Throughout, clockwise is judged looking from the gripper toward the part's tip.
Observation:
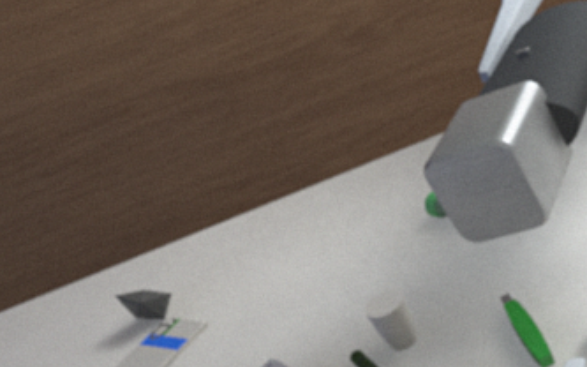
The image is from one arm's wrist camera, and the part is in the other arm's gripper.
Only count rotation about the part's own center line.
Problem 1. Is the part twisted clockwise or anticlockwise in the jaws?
Clockwise
